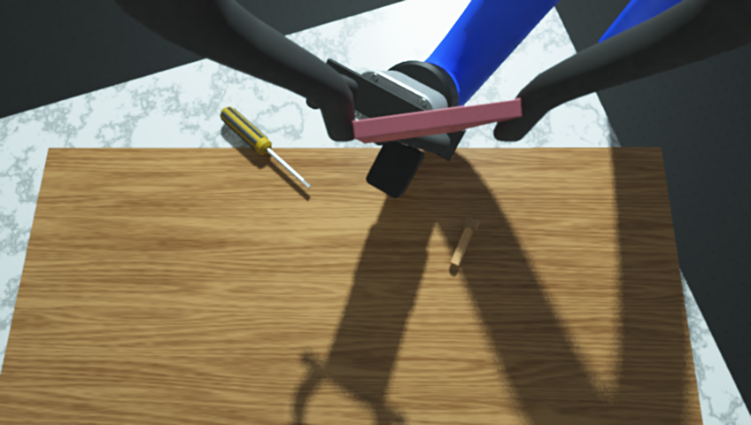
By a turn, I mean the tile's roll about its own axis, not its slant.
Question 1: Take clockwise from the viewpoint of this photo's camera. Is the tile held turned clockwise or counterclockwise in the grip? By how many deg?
counterclockwise, 7.5°
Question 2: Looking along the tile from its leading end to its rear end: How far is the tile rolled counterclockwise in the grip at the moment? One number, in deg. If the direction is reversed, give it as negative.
-7.5
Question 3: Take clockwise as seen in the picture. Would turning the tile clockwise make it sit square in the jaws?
yes
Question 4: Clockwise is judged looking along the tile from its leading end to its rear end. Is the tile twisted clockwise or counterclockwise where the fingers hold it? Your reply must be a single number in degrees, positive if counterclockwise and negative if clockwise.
-7.5
